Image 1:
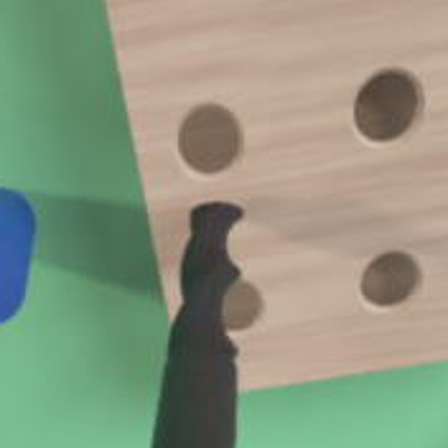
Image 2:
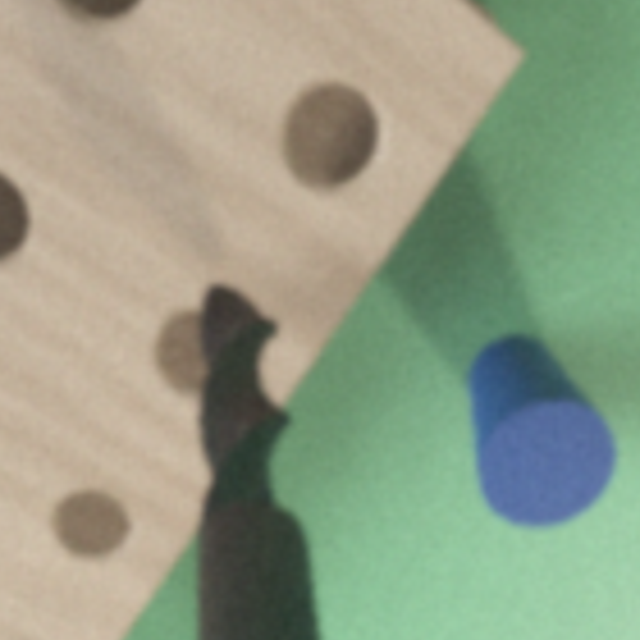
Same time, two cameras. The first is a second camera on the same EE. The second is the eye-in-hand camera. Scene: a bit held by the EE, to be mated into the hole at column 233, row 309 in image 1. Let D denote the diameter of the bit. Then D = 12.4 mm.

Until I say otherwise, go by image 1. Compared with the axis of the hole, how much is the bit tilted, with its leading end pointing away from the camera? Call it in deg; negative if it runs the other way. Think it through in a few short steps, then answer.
Leading end at (216, 214)
50 mm back along its center line: (206, 319)
If it were straight, that would be at (221, 313)
The difference has a component of 5.2 px further from the camera
At about 5.29 px/mm, that's 5.2 / 5.29 = 1.0 mm
Its rear end leans asin(1.0 / 50) = 1° that way, so its leading end points nearer to the camera
Final answer: -1
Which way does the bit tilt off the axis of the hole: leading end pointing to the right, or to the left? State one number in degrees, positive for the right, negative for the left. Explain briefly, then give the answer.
Leading end at (216, 214)
50 mm back along its center line: (206, 319)
If it were straight, that would be at (221, 313)
The difference has a component of 15.2 px to the left
At about 5.57 px/mm, that's 15.2 / 5.57 = 2.7 mm
Its rear end leans asin(2.7 / 50) = 3° that way, so its leading end points to the right
Final answer: +3
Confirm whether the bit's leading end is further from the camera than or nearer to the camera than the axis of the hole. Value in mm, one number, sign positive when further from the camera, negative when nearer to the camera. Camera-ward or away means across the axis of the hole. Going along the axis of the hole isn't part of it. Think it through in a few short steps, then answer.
Image 1: leading end at (216, 214), hole at (233, 309)
Image 2: leading end at (238, 312), hole at (334, 137)
Let g be the gap along the axis, d the offset away from image 1's camera, and s the offset to the right in image 1
s ≈ -2.6 mm
In image 1 it looks -20.4 mm out along the axis: 0.42 g + 0.91 d + 0.01 s = -20.4
In image 2 it looks 20.7 mm out along the axis: 0.21 g - 0.63 d - 0.74 s = 20.7
Solving: g = 9.3 mm, d = -26.7 mm
Final answer: -26.7
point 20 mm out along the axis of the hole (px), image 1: (235, 346)
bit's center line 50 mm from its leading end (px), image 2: (247, 464)
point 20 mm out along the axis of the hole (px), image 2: (339, 172)
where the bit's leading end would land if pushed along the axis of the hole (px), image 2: (239, 292)
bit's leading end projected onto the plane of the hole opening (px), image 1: (216, 200)
